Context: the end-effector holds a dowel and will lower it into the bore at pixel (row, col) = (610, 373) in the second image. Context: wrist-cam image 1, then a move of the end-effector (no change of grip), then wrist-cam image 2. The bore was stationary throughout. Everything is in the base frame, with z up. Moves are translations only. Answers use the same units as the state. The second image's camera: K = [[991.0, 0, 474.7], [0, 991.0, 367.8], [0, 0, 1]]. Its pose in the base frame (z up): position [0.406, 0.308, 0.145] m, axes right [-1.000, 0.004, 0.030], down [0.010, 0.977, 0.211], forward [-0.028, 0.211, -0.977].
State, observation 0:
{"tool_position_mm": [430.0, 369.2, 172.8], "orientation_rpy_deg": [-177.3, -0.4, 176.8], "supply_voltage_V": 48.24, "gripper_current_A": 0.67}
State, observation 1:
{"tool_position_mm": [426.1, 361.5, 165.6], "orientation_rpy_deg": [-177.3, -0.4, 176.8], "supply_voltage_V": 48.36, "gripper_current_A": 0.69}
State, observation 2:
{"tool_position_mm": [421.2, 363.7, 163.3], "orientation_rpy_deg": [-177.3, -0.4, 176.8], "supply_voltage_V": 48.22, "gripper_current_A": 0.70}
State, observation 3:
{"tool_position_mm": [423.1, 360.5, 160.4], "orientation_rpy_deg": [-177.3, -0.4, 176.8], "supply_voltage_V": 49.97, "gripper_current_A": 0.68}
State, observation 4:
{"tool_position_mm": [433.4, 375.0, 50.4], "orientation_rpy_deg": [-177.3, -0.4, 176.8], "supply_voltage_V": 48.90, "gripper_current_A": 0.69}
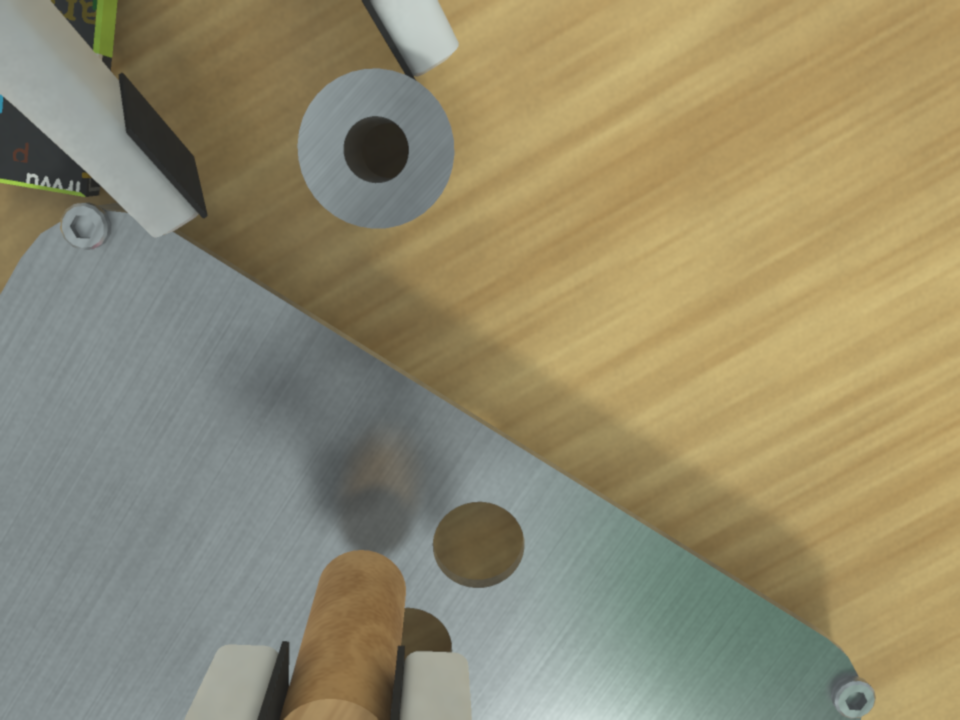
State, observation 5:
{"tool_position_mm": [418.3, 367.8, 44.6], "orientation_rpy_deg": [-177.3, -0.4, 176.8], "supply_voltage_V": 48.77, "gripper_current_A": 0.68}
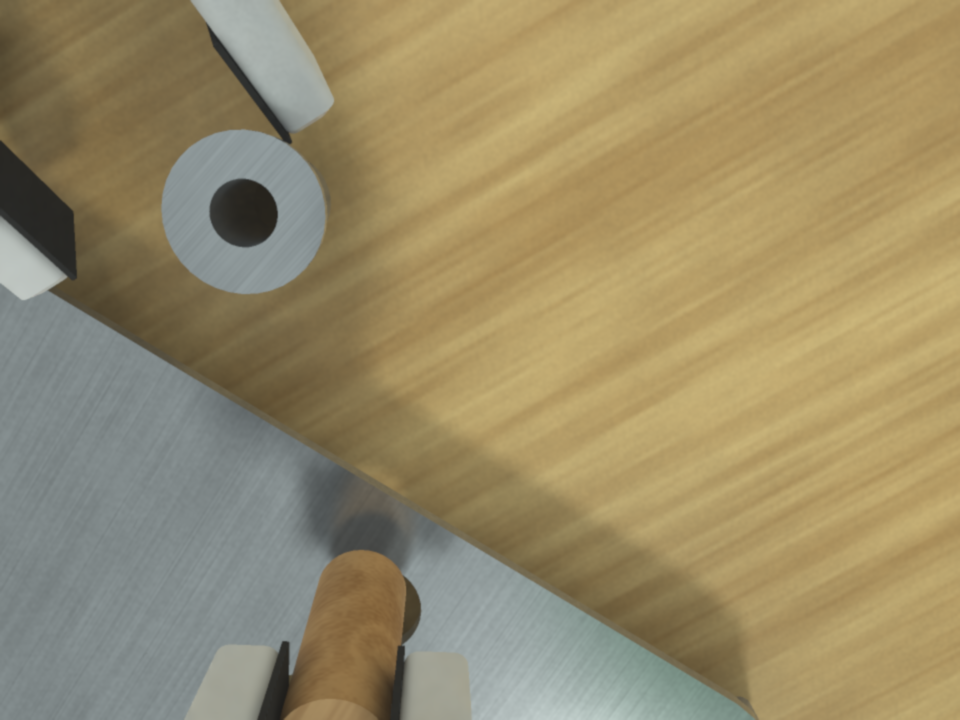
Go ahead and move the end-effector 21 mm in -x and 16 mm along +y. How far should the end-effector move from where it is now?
[-21.0, 16.0, 0.0]
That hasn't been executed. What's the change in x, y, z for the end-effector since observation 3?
[-4.8, 7.3, -115.8]
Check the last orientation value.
[-177.3, -0.4, 176.8]
